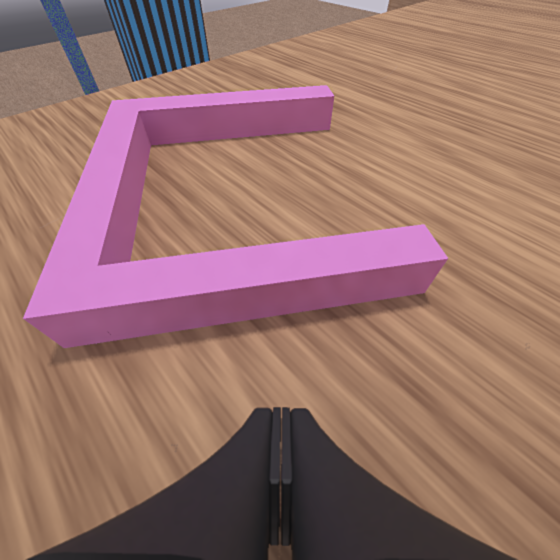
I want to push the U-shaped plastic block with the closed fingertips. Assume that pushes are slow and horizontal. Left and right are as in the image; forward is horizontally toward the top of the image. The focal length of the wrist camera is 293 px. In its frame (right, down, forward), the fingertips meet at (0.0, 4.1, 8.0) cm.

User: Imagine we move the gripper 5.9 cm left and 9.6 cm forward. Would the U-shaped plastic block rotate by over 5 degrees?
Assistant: Yes.

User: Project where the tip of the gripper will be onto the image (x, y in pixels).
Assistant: (155, 206)
